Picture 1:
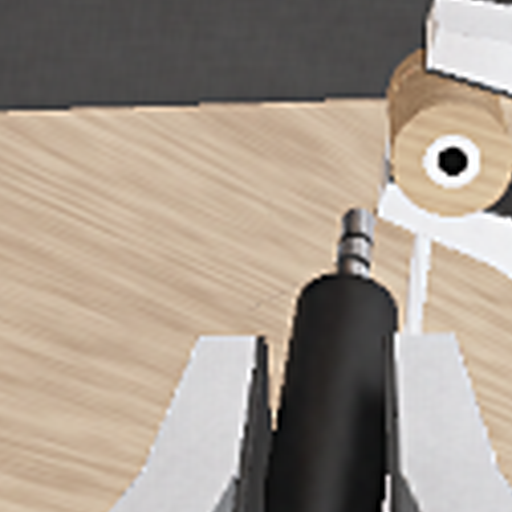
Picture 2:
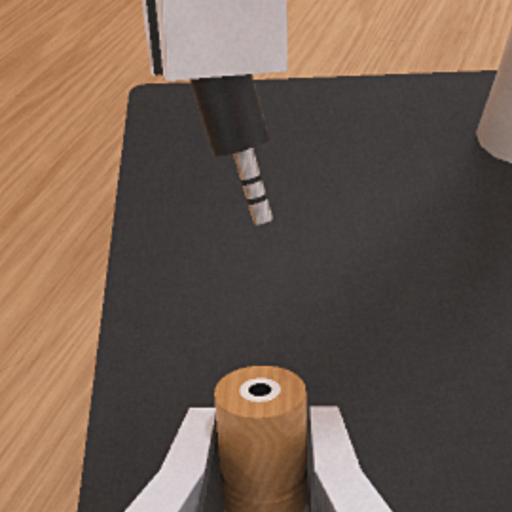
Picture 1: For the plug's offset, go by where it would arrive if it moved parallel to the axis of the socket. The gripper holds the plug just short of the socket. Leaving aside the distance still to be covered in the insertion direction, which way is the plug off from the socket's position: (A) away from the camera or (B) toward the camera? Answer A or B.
B
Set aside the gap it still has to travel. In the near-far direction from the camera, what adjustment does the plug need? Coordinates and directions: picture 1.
Move it farther from the camera.
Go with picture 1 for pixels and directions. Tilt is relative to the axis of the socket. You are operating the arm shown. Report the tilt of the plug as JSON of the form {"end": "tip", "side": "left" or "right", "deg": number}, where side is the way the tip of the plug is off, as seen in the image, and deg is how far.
{"end": "tip", "side": "right", "deg": 5}
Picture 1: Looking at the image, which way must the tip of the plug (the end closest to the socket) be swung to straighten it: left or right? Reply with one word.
left
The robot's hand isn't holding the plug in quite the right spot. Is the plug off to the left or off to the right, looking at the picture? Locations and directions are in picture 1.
It's off to the left.
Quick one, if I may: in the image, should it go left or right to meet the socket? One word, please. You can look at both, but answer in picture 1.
right
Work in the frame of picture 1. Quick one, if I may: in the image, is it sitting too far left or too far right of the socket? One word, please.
left
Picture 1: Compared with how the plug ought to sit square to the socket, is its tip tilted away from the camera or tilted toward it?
Toward it
